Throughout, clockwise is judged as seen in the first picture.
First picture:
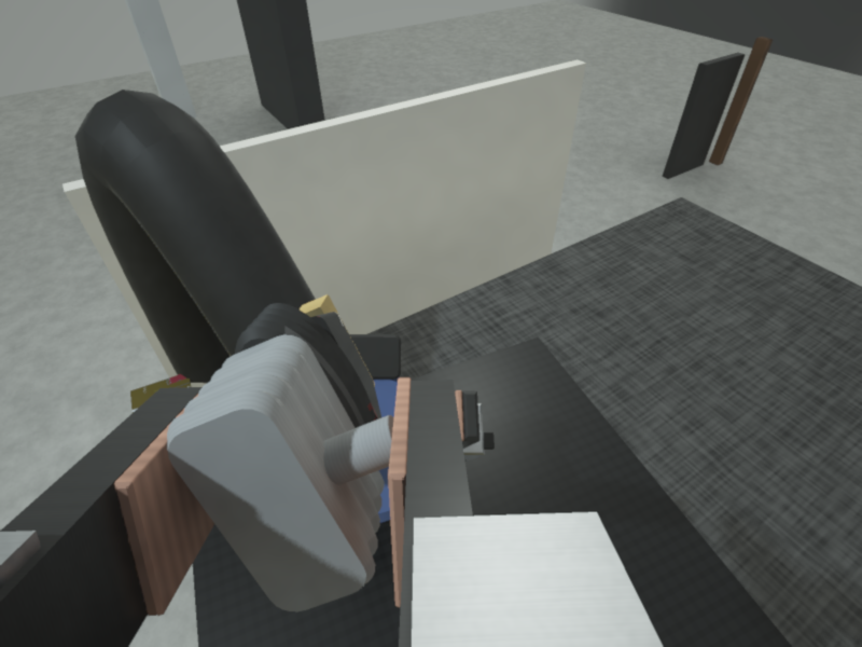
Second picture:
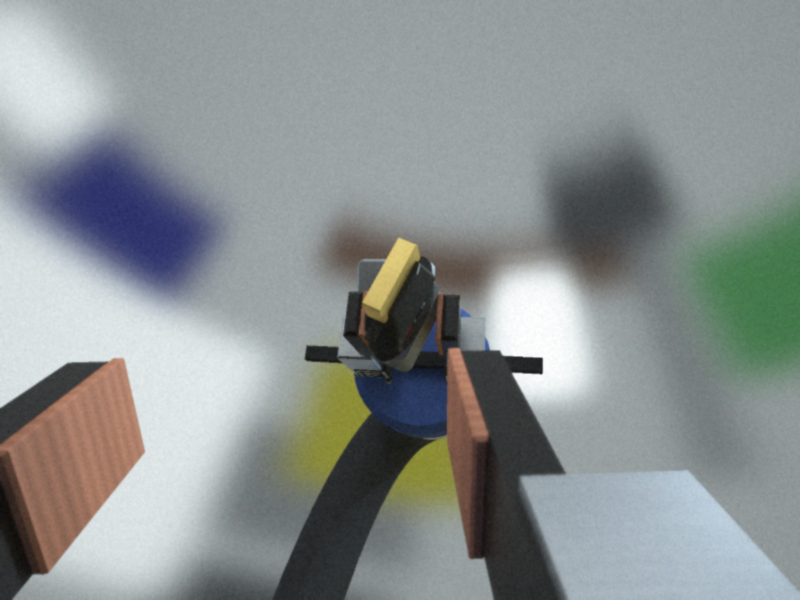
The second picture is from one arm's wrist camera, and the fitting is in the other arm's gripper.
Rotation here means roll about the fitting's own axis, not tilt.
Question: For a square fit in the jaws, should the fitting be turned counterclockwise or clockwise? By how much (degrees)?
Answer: clockwise, 22°

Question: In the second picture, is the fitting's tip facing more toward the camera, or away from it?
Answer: toward

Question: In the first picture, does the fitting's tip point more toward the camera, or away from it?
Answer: away
